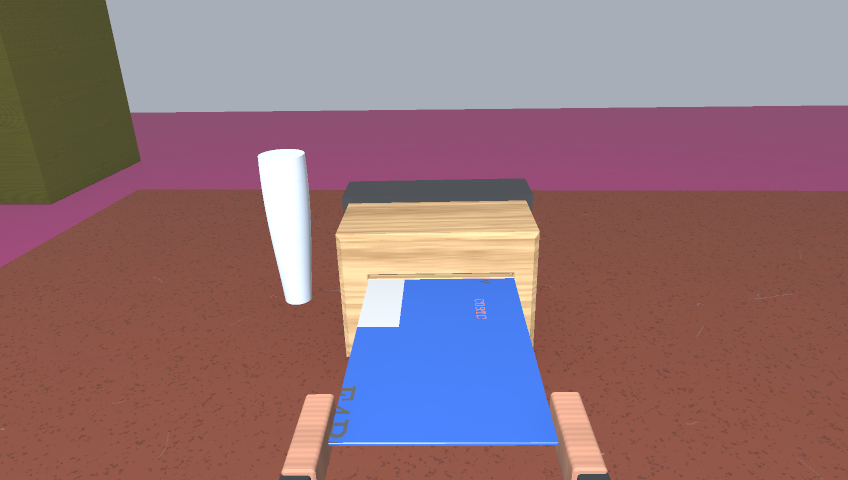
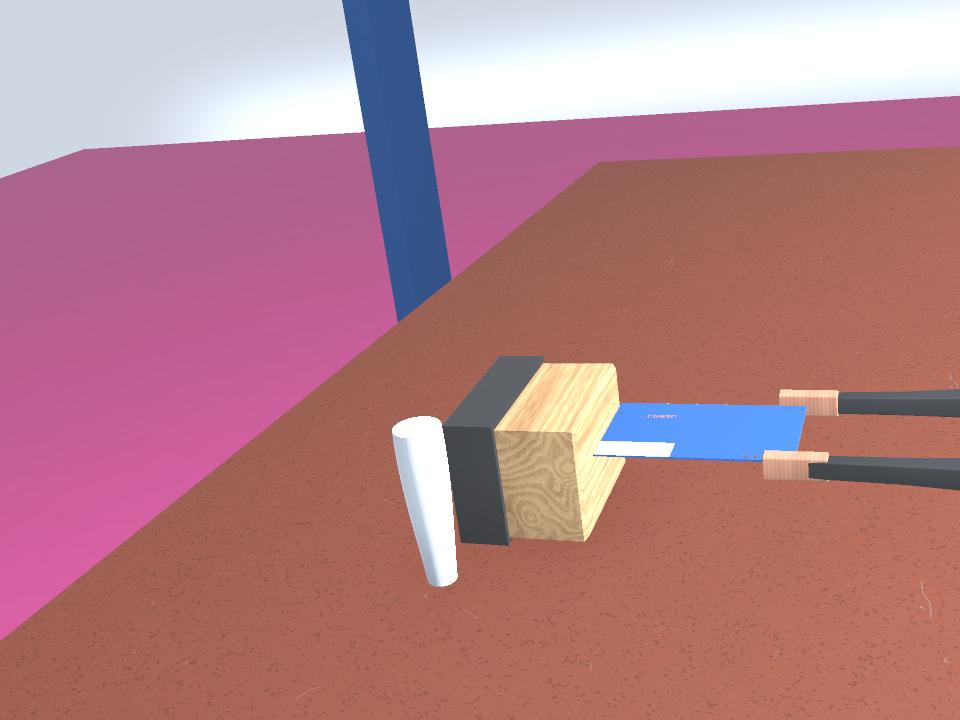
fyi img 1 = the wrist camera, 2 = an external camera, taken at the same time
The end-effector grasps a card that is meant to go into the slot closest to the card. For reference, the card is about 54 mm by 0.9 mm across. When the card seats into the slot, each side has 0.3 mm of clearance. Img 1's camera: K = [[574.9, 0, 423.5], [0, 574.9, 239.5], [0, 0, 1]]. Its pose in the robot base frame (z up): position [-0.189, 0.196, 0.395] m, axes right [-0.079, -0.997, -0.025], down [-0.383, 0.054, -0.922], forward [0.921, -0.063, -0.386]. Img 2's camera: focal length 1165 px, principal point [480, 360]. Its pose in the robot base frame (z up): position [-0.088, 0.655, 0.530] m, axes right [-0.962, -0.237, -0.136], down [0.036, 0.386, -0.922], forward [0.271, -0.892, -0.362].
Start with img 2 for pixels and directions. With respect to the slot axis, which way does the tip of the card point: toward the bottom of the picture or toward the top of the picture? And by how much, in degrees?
0°

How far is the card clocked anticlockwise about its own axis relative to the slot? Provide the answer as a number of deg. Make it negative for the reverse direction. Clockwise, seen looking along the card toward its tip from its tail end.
0

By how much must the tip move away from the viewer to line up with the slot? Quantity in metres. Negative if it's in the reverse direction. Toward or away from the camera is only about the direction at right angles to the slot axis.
0.000
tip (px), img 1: [441, 279]
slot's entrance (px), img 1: [440, 276]
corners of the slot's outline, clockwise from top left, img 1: [370, 275], [511, 273], [511, 277], [370, 279]
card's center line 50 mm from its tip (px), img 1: [441, 356]
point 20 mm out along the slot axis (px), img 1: [440, 302]
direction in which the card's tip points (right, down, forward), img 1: [0.02, -0.39, 0.92]
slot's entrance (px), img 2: [601, 428]
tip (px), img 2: [607, 428]
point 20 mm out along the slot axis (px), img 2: [644, 429]
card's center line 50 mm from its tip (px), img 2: [717, 431]
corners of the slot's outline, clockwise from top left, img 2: [614, 402], [615, 405], [587, 456], [586, 453]
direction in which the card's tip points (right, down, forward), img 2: [-0.93, 0.00, 0.36]
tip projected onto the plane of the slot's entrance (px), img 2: [601, 428]
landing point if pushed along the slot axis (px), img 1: [441, 276]

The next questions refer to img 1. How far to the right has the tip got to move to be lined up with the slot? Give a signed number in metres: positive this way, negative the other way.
0.000
